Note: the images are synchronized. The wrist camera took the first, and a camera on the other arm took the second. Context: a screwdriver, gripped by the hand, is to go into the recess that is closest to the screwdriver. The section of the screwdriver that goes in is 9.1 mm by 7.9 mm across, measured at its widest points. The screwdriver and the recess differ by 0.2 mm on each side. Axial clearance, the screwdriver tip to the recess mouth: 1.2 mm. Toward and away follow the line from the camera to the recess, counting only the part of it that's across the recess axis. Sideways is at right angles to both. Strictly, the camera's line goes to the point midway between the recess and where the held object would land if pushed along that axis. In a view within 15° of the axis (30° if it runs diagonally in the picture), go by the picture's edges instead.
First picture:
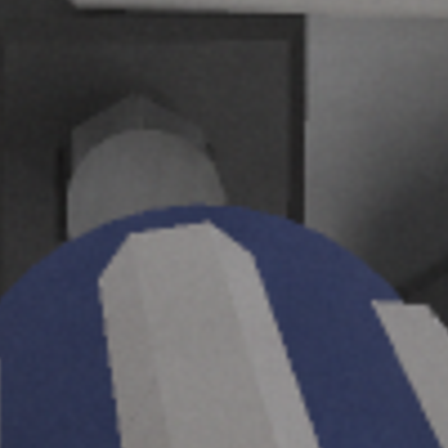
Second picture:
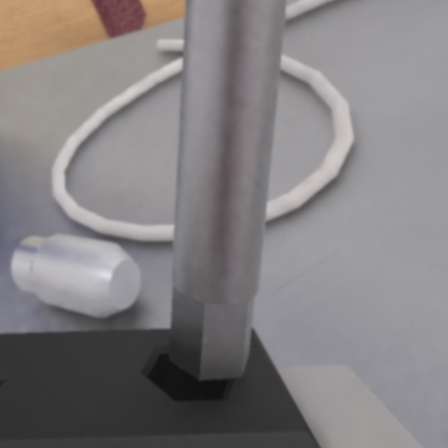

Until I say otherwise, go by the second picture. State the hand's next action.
Swing the screwdriver's back end 4° toward the viewer, pivoting on its leading end. Move the screwdriver 1.9 mm to the left and 0.7 mm toward the viewer. Then push it straight in.
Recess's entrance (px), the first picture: x=133, y=191
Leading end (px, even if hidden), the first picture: x=135, y=163
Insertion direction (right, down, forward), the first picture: [-0.08, -0.04, 1.00]
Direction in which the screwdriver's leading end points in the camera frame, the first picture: [0.00, -0.05, 1.00]
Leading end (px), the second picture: x=208, y=361
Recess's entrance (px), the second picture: x=189, y=371
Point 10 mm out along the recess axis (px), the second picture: x=197, y=296
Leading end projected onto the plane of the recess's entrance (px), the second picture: x=207, y=370
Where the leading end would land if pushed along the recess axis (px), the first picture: x=133, y=158
